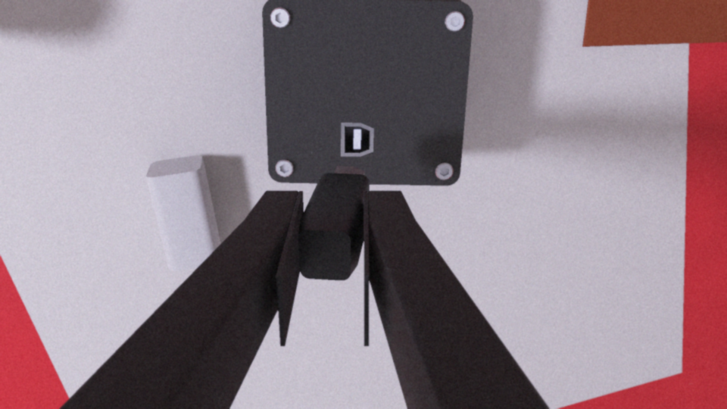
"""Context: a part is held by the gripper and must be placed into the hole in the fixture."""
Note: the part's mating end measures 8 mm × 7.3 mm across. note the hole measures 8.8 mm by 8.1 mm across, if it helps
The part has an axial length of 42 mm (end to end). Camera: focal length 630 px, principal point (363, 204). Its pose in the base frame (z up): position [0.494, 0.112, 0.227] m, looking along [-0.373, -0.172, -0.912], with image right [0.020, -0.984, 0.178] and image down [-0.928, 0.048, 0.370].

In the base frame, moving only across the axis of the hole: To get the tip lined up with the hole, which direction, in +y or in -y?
-y
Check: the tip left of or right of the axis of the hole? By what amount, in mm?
Left, 1.3 mm
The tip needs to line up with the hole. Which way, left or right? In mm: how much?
Right, 1.3 mm
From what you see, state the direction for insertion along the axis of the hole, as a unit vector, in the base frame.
[0.00, -0.18, -0.98]
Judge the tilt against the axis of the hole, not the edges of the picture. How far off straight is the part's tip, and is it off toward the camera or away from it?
3°, toward the camera
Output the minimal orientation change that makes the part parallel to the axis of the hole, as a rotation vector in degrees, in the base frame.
[6, 2, 0]
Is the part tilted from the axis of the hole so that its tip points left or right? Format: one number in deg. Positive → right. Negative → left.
6
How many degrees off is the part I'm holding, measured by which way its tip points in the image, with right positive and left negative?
6°
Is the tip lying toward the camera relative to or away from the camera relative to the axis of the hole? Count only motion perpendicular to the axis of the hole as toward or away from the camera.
Away
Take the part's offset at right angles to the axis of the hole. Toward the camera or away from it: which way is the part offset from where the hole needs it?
Away
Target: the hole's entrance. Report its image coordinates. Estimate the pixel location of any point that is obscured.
(357, 139)
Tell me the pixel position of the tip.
(351, 180)
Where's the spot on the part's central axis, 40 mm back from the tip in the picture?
(326, 250)
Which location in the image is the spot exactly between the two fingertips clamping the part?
(333, 219)
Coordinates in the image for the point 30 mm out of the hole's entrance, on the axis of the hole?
(356, 170)
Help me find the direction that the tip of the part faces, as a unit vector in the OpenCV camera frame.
[0.11, -0.41, 0.91]
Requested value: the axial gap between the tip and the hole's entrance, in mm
35.1 mm
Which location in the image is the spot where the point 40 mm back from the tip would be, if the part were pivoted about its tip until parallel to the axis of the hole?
(347, 244)
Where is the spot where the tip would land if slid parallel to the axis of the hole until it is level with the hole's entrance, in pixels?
(353, 142)
